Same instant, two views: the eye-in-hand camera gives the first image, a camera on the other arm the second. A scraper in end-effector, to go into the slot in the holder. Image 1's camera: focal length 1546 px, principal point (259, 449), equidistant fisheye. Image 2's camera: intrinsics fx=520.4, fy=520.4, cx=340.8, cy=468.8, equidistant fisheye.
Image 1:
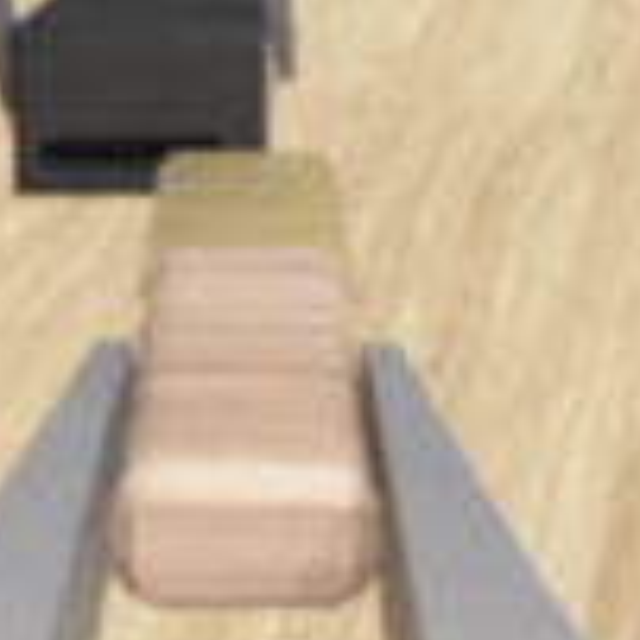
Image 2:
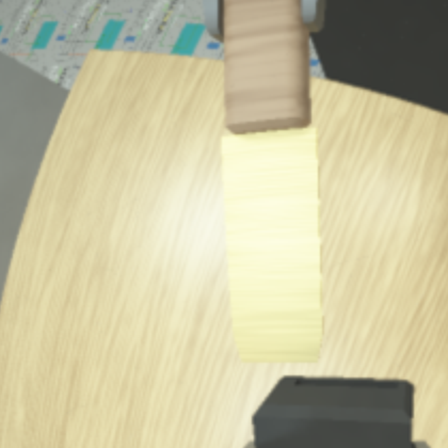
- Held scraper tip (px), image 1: (247, 154)
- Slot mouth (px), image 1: (129, 152)
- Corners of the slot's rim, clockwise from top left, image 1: (37, 137), (221, 137), (221, 168), (38, 168)
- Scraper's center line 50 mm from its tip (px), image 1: (246, 261)
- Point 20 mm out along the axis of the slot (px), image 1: (117, 183)
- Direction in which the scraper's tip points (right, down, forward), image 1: [-0.01, -0.43, 0.90]
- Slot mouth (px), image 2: (346, 383)
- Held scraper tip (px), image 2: (279, 362)
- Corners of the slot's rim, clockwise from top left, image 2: (297, 379), (398, 382), (397, 388), (293, 385)
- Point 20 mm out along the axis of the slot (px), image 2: (345, 310)
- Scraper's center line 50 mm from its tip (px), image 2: (269, 174)
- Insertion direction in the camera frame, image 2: [0.02, 0.87, 0.49]
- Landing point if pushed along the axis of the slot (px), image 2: (280, 383)
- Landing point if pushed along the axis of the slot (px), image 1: (248, 145)
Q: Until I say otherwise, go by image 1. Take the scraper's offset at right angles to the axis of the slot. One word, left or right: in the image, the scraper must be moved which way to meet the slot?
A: left
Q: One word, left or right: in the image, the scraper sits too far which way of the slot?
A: right
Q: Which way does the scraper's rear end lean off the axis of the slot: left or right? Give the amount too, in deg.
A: 0°
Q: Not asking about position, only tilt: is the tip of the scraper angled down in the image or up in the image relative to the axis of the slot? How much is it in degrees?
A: Up, 2°
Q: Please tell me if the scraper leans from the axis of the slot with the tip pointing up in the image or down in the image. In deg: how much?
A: Up, 2°
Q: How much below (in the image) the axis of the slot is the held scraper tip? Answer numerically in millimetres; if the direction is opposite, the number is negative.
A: -1.0
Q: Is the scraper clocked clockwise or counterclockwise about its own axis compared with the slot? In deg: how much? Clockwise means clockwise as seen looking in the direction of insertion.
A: 0°
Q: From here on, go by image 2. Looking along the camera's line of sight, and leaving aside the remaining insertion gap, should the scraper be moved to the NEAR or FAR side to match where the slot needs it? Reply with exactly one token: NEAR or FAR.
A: NEAR
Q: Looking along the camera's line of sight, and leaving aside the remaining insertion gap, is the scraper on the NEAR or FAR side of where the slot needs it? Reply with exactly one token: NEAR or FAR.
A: FAR
